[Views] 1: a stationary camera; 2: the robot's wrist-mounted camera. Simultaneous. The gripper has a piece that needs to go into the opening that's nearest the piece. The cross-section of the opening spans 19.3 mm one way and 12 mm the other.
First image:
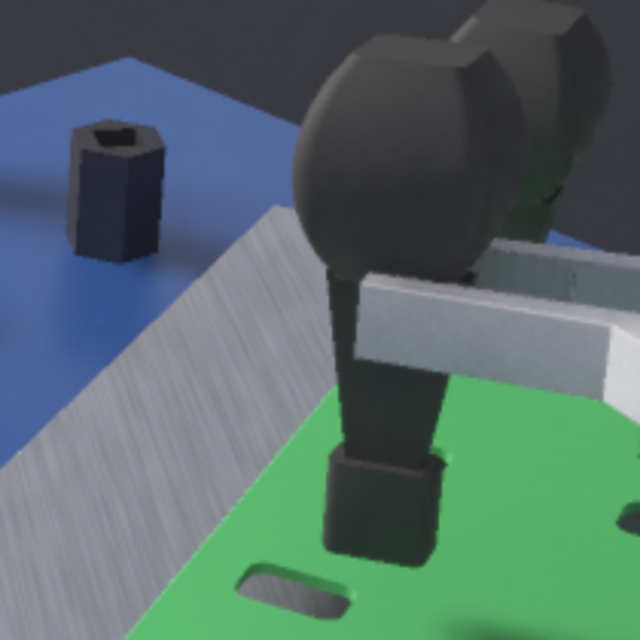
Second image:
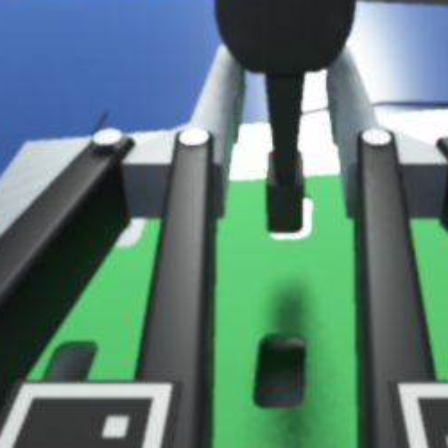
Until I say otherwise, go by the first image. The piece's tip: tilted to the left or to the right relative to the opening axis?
Right
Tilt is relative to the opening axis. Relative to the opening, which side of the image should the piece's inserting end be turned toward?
Left
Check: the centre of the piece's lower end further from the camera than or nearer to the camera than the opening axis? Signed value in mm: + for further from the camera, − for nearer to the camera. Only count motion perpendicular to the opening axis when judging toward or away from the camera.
-3
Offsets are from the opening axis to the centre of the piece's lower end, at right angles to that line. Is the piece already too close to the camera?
Yes
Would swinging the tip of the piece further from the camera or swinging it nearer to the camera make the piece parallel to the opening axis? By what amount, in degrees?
Further, 8°
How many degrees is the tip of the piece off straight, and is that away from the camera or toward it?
8°, toward the camera
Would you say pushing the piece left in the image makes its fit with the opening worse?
No
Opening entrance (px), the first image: (295, 591)
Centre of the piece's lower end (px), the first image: (378, 549)
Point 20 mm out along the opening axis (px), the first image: (306, 488)
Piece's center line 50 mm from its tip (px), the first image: (403, 255)
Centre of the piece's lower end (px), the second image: (285, 214)
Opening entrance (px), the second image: (290, 214)
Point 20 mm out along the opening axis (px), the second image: (282, 162)
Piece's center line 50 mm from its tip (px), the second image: (285, 49)
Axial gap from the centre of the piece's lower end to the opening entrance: 12 mm
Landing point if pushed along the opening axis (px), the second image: (290, 246)
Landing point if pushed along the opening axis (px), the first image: (370, 611)
